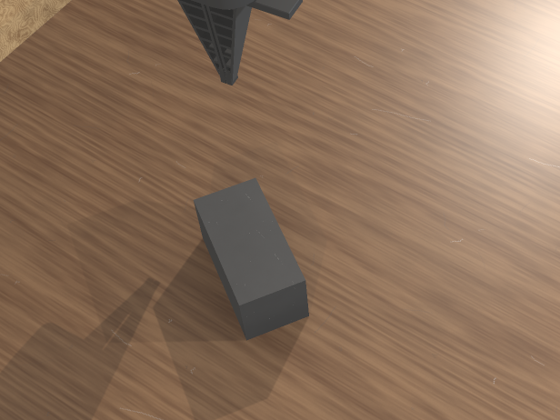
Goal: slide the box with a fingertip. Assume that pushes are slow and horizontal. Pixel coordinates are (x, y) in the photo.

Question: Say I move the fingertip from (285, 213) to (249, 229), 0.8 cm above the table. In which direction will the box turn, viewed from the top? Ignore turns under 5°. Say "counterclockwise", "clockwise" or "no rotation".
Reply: counterclockwise
